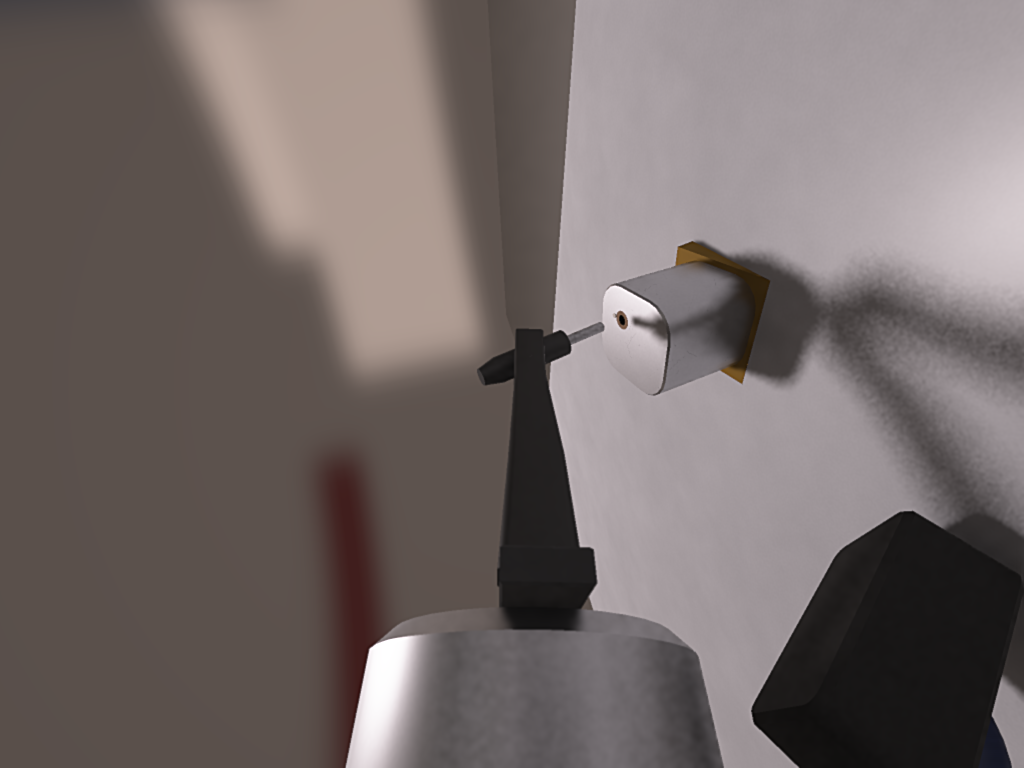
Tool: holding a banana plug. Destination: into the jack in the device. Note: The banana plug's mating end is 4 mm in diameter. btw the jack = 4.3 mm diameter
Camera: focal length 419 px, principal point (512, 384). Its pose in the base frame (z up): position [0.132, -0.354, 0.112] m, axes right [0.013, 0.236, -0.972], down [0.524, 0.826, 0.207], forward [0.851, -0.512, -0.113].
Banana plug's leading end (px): (602, 326)
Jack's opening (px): (622, 320)
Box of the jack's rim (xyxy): [618, 314, 625, 325]
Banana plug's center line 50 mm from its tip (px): (489, 373)
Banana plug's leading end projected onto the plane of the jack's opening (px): (623, 319)
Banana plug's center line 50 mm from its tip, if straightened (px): (484, 364)
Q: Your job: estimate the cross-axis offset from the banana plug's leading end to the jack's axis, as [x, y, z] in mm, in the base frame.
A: [0.8, -0.3, 0.1]
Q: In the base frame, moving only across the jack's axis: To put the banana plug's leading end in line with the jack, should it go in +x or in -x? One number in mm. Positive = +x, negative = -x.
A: 0.8
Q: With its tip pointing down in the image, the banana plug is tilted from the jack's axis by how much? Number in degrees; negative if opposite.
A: -4
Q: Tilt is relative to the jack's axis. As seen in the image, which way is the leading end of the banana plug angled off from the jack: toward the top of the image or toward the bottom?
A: top
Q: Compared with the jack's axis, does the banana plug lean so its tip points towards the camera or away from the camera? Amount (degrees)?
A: Away, 2°
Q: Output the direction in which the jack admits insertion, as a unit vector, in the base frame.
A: [0.08, -0.18, -0.98]
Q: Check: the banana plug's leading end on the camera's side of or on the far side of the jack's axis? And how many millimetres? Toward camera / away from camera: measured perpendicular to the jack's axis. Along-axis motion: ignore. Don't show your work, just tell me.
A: Camera's side, 0.8 mm
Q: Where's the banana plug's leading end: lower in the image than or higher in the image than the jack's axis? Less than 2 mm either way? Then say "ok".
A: ok
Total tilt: 5°
